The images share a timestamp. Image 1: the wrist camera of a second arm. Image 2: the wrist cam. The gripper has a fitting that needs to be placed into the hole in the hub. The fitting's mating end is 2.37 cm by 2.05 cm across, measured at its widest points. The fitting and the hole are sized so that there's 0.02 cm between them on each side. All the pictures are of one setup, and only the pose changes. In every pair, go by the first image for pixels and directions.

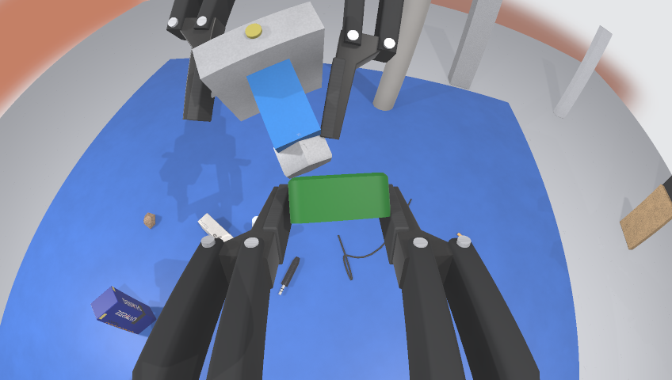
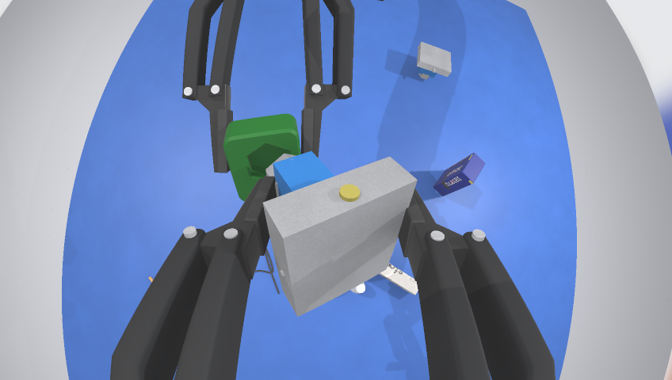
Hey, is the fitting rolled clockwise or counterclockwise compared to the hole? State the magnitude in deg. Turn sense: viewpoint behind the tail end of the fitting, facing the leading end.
3° clockwise

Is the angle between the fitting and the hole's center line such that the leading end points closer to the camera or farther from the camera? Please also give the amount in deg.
2° farther

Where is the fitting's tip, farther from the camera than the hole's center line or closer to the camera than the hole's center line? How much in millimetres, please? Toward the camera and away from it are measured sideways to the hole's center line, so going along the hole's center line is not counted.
1.4 mm farther
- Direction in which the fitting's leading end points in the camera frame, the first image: [0.40, 0.92, 0.00]

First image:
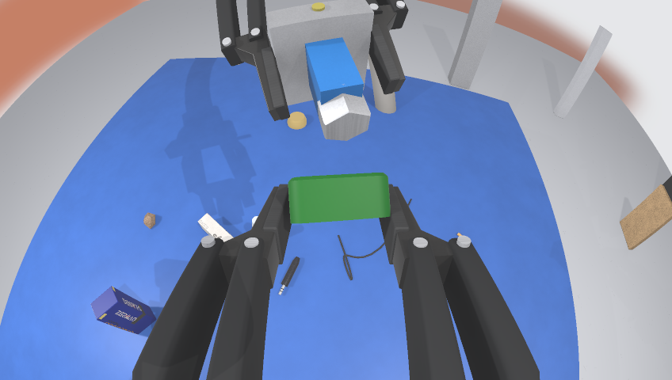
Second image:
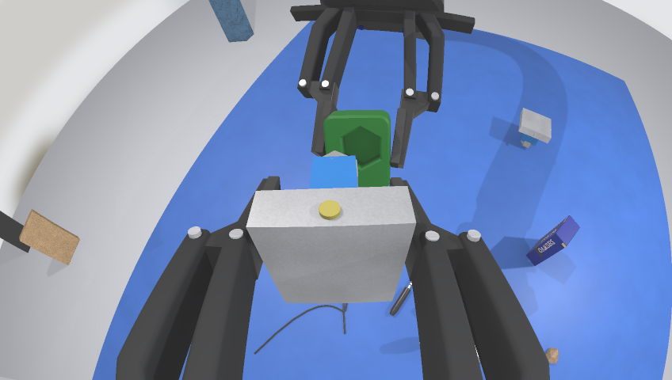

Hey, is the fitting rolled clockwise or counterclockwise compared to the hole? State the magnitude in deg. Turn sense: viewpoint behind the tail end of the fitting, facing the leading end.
3° clockwise

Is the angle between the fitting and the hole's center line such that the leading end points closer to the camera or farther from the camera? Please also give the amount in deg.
17° closer

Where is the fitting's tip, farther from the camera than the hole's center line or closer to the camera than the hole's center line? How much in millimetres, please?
3.9 mm farther
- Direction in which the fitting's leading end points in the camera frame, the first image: [0.26, 0.91, -0.33]

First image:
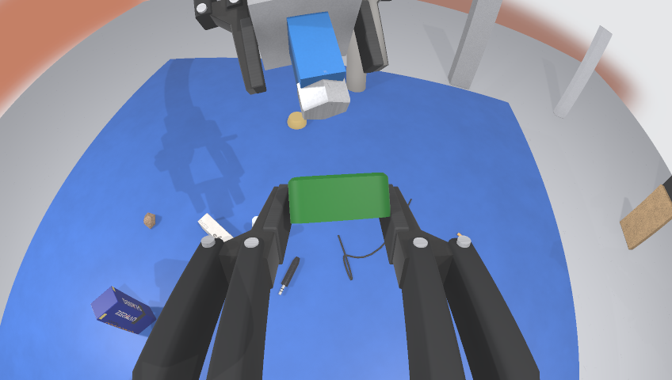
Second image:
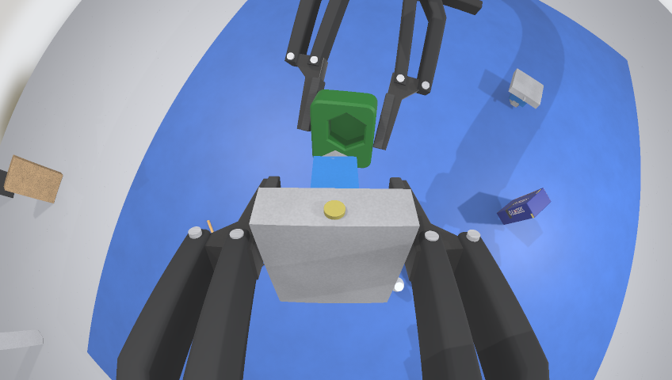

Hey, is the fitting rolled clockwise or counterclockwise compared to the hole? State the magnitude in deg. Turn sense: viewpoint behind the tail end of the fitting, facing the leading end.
0°

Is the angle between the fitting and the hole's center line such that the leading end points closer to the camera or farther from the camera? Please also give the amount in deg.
0°

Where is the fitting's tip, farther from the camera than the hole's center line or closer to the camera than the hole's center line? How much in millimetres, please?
2.0 mm farther
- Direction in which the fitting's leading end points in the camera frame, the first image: [0.23, 0.97, -0.04]

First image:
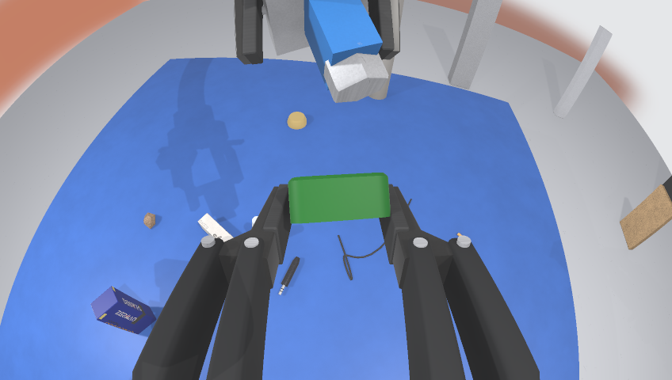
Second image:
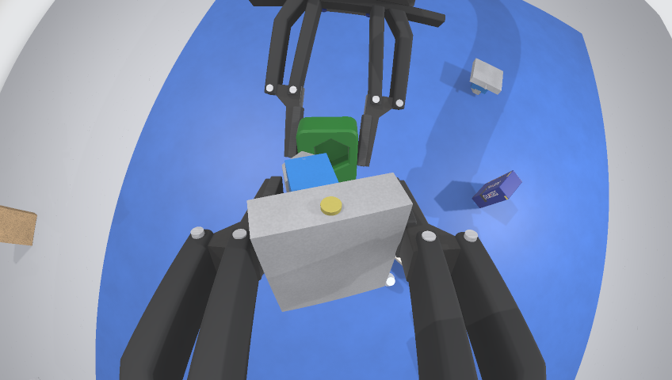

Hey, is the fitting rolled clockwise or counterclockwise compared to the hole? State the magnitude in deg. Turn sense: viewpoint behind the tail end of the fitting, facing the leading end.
1° clockwise

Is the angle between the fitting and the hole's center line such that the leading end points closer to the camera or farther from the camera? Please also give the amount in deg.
2° farther

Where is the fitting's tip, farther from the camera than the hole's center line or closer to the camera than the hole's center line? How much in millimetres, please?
14.7 mm closer
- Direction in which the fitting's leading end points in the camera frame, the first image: [0.34, 0.94, -0.02]

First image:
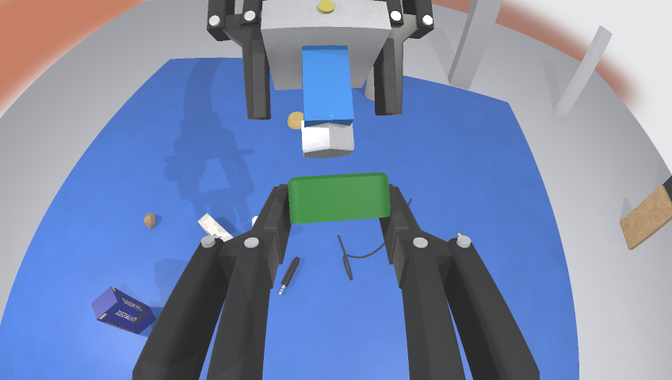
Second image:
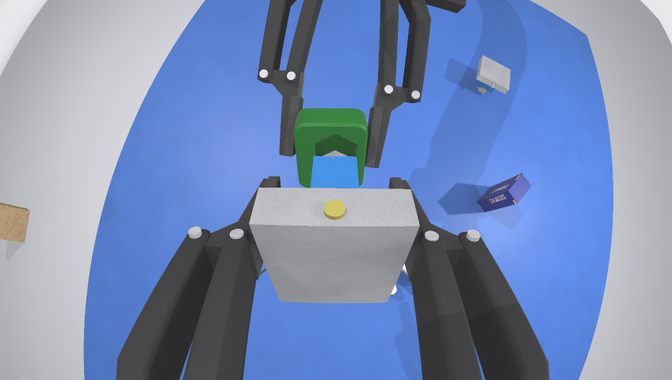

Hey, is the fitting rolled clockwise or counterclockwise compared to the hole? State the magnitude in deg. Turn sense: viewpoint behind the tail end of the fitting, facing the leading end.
0°

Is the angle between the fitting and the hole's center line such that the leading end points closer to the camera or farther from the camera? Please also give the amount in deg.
0°

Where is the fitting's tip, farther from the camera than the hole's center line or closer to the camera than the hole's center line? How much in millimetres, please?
0.1 mm farther
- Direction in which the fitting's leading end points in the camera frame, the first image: [0.06, 1.00, -0.04]
